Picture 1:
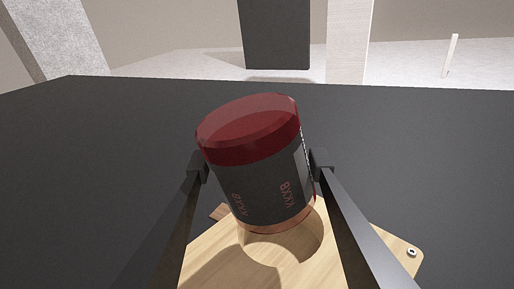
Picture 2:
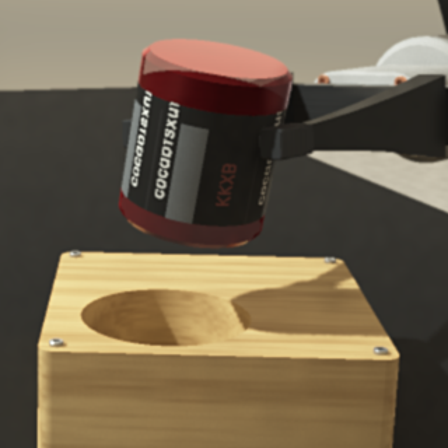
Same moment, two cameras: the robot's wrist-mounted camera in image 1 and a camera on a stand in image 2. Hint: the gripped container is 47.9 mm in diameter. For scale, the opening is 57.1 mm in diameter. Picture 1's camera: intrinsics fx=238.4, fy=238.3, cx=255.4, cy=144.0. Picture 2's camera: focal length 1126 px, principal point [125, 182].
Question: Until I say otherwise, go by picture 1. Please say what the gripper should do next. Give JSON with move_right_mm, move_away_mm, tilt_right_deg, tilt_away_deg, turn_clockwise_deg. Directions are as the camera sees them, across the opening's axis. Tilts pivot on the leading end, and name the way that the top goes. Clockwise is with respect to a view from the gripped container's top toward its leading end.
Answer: {"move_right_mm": 1.9, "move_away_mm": 8.2, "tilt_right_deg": 10, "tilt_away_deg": 0, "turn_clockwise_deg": 0}
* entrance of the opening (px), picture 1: [279, 226]
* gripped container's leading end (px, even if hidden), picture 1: [274, 200]
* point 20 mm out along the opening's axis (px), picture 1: [277, 204]
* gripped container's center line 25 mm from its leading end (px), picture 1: [261, 166]
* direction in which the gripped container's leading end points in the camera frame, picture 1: [0.29, 0.82, 0.50]
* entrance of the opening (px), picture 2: [165, 315]
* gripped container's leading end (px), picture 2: [189, 220]
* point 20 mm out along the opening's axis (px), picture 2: [167, 258]
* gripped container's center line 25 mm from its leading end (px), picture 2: [202, 149]
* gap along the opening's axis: 32 mm
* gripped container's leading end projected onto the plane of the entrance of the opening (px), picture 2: [186, 311]
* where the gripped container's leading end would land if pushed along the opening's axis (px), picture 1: [277, 236]
